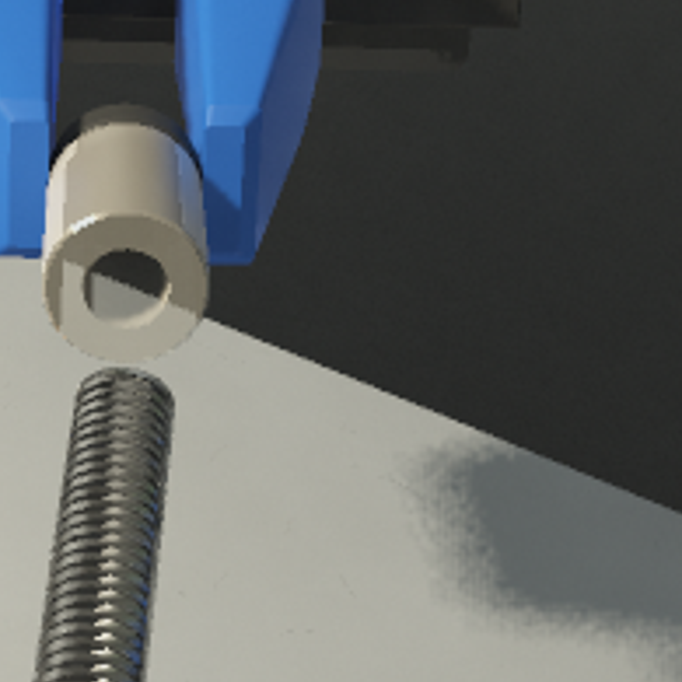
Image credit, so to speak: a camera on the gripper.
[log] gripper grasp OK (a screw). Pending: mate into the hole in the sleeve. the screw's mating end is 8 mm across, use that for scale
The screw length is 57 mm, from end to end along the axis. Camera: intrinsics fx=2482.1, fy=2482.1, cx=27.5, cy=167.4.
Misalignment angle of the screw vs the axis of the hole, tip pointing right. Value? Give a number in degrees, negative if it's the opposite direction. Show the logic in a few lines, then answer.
Tip at (125, 400)
20 mm back along its center line: (99, 600)
If it were straight, that would be at (127, 528)
The difference has a component of 28.9 px left
At about 14.11 px/mm, that's 28.9 / 14.11 = 2.0 mm
Its rear end leans asin(2.0 / 20) = 6° that way, so its tip points right
Final answer: 6
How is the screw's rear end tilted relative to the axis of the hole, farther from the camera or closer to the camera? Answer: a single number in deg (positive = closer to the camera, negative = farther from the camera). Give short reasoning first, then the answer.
If it were straight, the screw would be seen about 27° from end-on
It's seen about 46° from end-on
Its rear end leans 46 - 27 = 19° farther from the camera, so its tip points closer to the camera
Final answer: -19
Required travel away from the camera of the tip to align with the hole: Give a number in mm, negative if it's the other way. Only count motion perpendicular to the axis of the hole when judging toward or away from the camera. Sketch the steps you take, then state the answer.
Tip at (125, 400), hole at (125, 288)
Gap along the axis ≈ 43.1 mm
Pushed straight in, it lands at (122, 194)
Its miss has a component of 94.6 px closer to the camera
Scale that way ≈ 9.74 px/mm
Offset = 94.6 / 9.74 = 9.7 mm
Final answer: 9.7
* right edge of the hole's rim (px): (169, 288)
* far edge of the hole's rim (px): (126, 328)
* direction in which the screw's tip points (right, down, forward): [0.12, -0.65, 0.75]
